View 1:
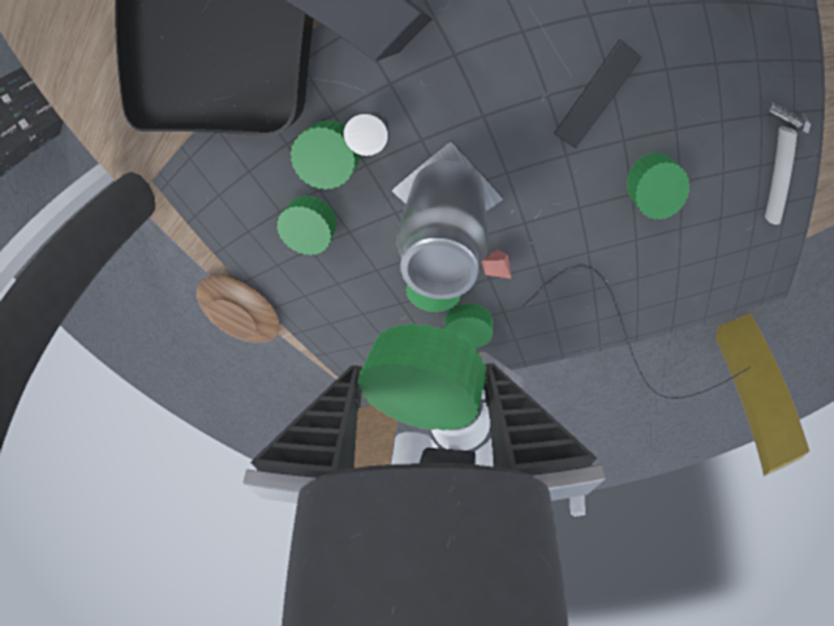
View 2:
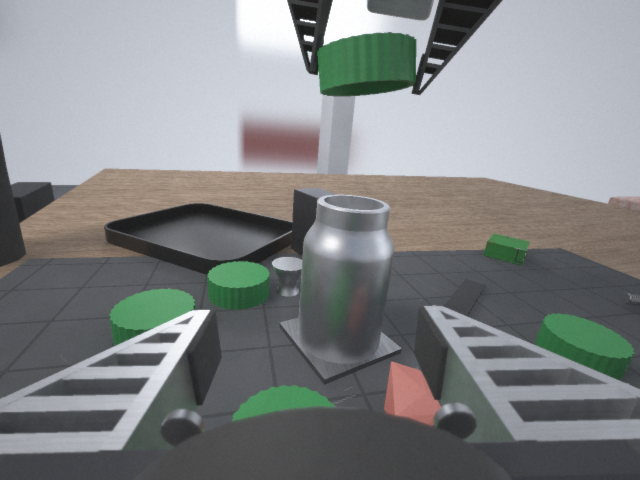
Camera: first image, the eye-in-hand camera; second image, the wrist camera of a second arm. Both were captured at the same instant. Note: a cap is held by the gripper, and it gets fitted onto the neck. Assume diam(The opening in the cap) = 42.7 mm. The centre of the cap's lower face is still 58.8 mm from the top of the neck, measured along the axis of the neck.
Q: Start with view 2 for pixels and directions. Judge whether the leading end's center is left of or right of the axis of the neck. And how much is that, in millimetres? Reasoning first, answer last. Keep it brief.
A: Leading end at [366, 89], neck at [353, 202]
Gap along the axis ≈ 58.8 mm
Pushed straight on, it lands at [353, 202]
Its miss has a component of 0.0 px right
Scale that way ≈ 1.76 px/mm
Offset = 0.0 / 1.76 = 0.0 mm
=> 0.0 mm
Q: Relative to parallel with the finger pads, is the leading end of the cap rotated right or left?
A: right
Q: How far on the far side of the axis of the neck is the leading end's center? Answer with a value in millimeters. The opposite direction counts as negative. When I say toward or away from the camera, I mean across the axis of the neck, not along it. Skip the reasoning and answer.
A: +0.2
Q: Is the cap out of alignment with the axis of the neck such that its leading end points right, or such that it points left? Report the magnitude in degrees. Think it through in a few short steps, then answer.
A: Leading end at [366, 89]
10 mm back along its center line: [366, 67]
If it were straight, that would be at [369, 67]
The difference has a component of 3.1 px left
At about 2.01 px/mm, that's 3.1 / 2.01 = 1.5 mm
Its tail end leans asin(1.5 / 10) = 9° that way, so its leading end points right
=> right, 9°
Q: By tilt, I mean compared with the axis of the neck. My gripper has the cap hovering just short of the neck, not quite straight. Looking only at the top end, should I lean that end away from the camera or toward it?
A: Toward the camera.
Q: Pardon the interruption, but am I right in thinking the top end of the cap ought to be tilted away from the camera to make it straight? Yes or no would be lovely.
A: No
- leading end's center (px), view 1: [428, 364]
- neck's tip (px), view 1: [439, 271]
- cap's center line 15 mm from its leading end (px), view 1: [418, 394]
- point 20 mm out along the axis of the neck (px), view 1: [436, 298]
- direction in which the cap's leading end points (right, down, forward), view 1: [0.27, -0.70, 0.66]
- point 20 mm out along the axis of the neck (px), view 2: [357, 166]
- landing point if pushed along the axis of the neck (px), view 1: [439, 271]
